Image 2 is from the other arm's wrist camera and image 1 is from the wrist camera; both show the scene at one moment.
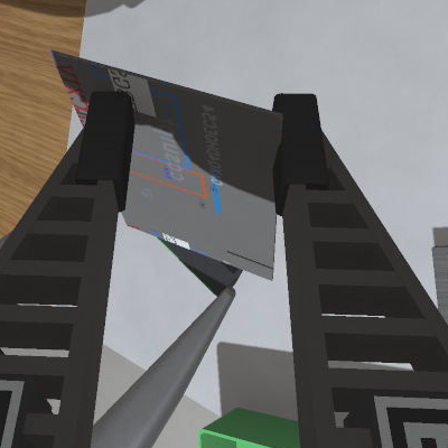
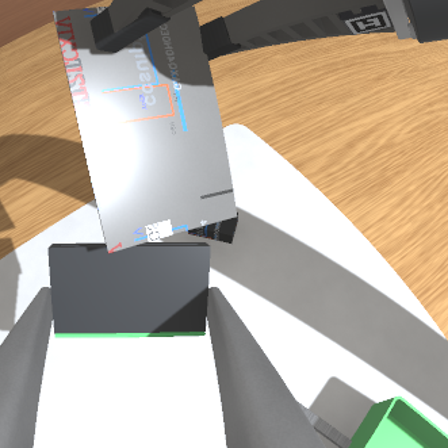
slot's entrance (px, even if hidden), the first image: (178, 206)
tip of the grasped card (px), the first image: (196, 251)
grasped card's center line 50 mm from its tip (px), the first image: (178, 172)
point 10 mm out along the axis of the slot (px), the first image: (180, 194)
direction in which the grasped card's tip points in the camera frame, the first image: [0.14, 0.51, 0.85]
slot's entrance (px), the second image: (129, 244)
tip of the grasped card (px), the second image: (177, 233)
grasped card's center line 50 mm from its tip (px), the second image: (150, 96)
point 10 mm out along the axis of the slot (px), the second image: (129, 218)
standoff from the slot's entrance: 5.7 mm
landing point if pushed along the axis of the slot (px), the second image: (177, 248)
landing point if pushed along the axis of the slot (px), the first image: (195, 256)

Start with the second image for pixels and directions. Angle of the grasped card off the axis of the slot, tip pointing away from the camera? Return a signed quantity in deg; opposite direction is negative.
4

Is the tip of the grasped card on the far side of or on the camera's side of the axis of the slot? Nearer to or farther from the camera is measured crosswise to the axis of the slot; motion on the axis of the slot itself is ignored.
camera's side

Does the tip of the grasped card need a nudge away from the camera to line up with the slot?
yes

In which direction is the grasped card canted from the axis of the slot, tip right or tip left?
right

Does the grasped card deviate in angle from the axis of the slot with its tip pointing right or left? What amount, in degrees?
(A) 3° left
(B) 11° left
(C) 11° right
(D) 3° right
C

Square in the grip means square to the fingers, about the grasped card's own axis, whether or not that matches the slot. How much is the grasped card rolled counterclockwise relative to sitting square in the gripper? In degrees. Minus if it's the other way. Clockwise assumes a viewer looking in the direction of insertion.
-23

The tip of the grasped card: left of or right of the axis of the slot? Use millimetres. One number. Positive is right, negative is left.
18.1

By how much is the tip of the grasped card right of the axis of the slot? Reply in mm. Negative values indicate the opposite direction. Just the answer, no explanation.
18.1

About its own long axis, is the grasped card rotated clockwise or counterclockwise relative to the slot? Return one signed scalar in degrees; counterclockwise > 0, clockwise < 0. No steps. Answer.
20

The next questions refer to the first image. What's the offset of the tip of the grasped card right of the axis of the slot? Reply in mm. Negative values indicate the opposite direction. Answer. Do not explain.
9.3

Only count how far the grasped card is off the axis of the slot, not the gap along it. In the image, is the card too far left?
No
